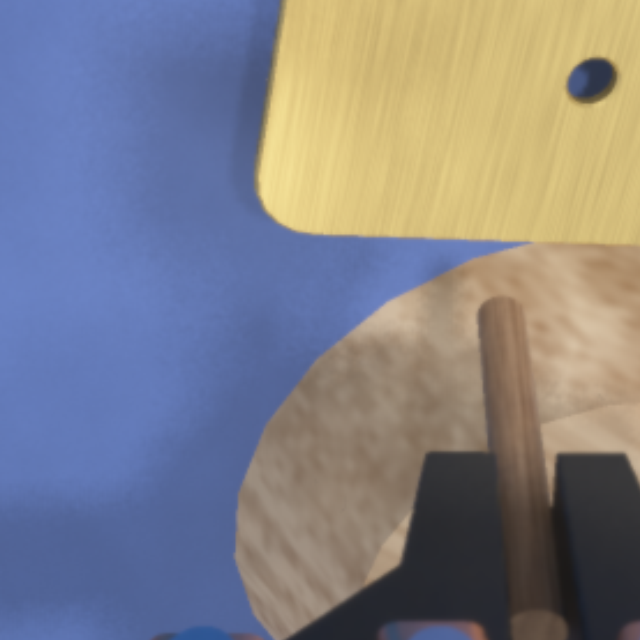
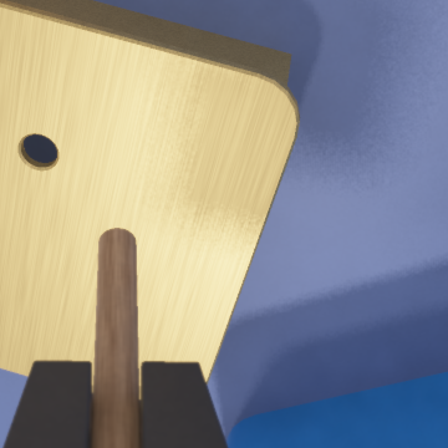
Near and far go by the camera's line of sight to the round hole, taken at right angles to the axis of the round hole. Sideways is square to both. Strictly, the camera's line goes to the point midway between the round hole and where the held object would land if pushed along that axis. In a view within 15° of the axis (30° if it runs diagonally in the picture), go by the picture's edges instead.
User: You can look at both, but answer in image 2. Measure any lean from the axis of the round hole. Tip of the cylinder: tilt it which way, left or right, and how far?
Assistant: 12° to the right
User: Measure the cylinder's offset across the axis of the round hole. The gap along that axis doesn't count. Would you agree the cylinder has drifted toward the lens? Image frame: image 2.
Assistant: Yes
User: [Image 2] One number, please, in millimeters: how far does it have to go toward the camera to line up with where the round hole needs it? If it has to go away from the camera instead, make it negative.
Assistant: -14.0 mm
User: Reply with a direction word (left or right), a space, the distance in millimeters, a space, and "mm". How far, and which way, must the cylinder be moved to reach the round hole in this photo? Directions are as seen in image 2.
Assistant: left 15.0 mm
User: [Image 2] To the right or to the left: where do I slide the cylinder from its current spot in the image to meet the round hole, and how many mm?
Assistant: To the left, 15.0 mm
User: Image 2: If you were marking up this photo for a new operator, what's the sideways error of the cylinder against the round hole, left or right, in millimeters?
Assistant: Right, 15.0 mm
